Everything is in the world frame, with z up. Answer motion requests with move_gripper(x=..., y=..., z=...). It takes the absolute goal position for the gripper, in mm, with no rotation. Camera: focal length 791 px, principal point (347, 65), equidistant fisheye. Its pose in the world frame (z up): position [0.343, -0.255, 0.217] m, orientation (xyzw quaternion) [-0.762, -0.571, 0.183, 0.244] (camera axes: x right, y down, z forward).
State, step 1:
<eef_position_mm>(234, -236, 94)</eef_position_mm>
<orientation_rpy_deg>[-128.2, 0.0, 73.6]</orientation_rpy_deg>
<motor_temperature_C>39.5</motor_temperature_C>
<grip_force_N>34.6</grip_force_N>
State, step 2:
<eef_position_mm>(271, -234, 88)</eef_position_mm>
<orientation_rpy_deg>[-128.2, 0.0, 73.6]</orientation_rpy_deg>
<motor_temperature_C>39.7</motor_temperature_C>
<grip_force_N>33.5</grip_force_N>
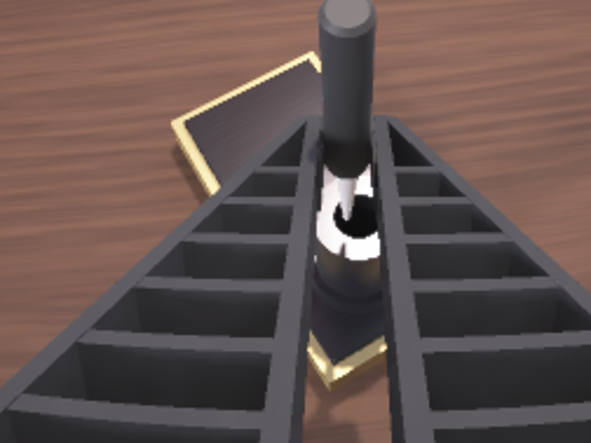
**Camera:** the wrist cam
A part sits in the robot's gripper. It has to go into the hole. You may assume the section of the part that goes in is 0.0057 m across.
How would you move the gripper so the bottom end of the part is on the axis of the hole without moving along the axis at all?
move_gripper(x=268, y=-230, z=88)
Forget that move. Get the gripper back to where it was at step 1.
move_gripper(x=234, y=-236, z=94)
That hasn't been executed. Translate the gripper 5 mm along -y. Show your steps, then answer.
Now at (271, -234, 88)
Move by (0, -5, 0)
x: 271 + 0 = 271
y: -234 - 5 = -239
z: 88 + 0 = 88
=> move_gripper(x=271, y=-239, z=88)
